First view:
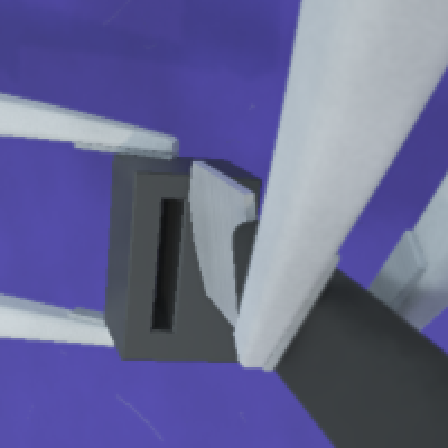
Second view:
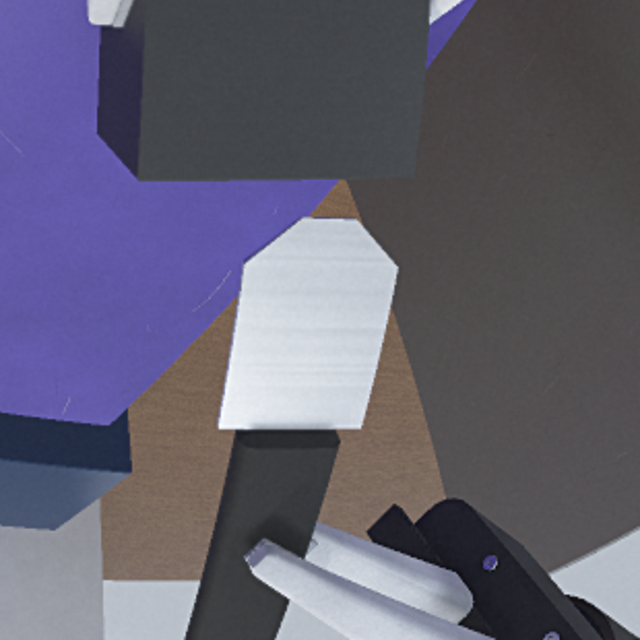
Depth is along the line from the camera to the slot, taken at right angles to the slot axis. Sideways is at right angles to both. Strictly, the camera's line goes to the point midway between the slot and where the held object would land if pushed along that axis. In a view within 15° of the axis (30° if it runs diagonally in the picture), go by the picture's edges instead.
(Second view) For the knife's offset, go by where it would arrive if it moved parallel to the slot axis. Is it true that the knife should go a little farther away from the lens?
No
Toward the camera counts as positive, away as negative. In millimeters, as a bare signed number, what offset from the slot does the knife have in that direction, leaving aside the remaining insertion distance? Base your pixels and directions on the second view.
-7.9
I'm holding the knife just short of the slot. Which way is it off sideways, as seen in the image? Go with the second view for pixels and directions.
Right.
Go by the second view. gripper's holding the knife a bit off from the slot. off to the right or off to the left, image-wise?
to the right
